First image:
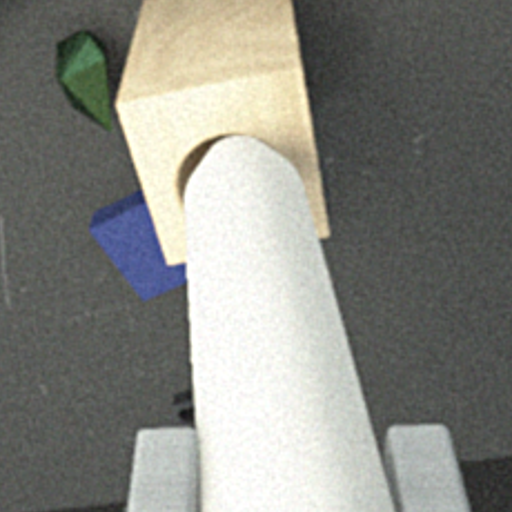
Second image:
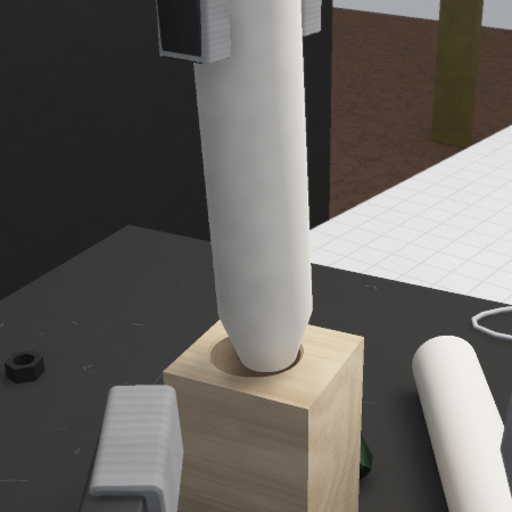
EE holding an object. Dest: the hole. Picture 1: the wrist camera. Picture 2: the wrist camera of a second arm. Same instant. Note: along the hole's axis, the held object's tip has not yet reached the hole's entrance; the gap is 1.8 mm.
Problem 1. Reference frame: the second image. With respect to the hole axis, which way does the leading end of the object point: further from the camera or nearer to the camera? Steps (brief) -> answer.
If it were straight, the object would be seen about 59° from end-on
It's seen about 55° from end-on
Its back end leans 59 - 55 = 4° nearer to the camera, so its leading end points further from the camera
So: further

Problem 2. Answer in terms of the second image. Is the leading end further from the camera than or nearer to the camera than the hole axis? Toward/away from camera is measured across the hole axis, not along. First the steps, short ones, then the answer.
The second image: leading end at [268, 355], hole at [255, 351]
The first image: leading end at [239, 167], hole at [232, 186]
Let g be the gap along the axis, d the offset away from the second image's camera, and s the offset to the right in the second image
s ≈ 4.3 mm
In the second image it looks -1.6 mm out along the axis: 0.86 g + 0.51 d = -1.6
In the first image it looks 1.8 mm across the axis (right is positive): -0.77 d - 0.64 s = 1.8
Solving: g = 1.6 mm, d = -5.9 mm
So: nearer
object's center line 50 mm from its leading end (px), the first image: [256, 273]
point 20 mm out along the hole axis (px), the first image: [232, 225]
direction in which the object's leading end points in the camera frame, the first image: [-0.08, -0.62, 0.78]
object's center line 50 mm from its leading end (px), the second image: [259, 221]
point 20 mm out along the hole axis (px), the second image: [254, 299]
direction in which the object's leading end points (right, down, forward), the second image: [0.05, 0.87, 0.49]
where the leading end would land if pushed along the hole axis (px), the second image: [268, 360]
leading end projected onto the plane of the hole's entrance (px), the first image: [239, 163]
